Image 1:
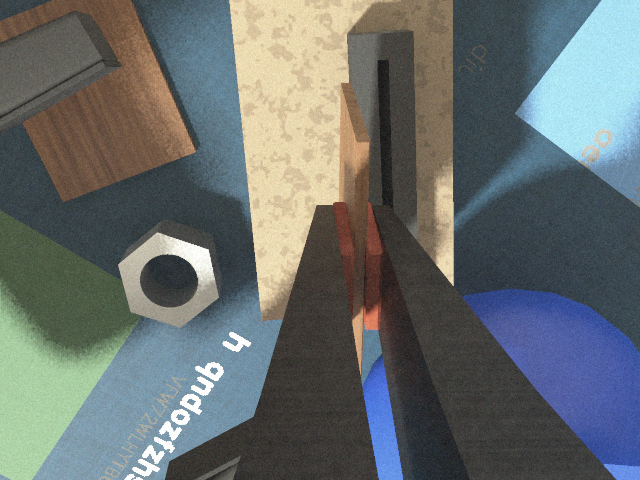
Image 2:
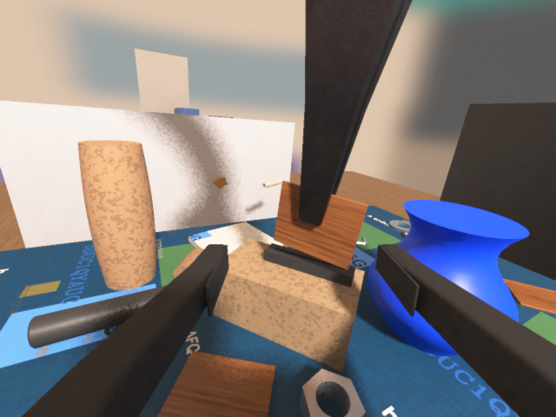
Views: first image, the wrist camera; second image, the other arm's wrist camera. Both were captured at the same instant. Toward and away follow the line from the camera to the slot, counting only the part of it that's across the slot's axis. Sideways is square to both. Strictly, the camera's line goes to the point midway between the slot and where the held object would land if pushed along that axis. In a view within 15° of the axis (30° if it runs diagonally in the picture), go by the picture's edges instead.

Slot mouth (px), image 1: (386, 176)
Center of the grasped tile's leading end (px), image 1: (343, 202)
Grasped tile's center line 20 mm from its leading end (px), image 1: (349, 241)
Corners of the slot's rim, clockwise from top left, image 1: (377, 60), (388, 59), (395, 280), (385, 281)
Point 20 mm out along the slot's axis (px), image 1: (401, 200)
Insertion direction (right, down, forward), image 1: [-0.06, -0.32, 0.94]
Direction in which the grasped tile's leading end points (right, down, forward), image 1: [-0.03, -0.40, 0.91]
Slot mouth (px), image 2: (308, 258)
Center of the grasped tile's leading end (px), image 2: (308, 253)
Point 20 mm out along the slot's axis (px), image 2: (312, 231)
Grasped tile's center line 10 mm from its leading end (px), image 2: (311, 240)
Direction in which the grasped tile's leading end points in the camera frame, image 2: [-0.13, 0.91, 0.40]
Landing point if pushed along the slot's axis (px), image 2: (307, 267)
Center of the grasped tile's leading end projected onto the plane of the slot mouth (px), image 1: (339, 190)

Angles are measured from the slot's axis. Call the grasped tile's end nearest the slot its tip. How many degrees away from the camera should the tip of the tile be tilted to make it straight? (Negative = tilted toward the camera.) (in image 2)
-3°

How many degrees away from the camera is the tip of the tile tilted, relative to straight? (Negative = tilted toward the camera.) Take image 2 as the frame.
3°

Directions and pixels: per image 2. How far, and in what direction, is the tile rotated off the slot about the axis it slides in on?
4 degrees clockwise

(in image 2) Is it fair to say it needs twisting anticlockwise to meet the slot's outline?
Yes

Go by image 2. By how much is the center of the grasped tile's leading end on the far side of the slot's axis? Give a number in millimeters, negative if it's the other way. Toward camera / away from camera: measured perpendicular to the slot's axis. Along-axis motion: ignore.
-11.1

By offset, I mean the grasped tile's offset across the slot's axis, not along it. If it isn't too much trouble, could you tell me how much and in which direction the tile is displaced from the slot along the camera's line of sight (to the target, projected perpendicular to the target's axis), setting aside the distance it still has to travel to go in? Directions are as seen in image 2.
11.1 mm toward the camera

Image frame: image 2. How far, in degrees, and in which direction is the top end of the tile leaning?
4° to the right

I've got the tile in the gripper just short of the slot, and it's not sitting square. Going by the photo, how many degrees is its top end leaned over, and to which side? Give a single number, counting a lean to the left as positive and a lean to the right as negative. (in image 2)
-4°

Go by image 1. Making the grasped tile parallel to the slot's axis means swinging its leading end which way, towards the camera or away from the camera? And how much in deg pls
4 degrees away

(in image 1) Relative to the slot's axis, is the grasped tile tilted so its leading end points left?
No

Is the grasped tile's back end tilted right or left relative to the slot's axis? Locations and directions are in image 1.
Left
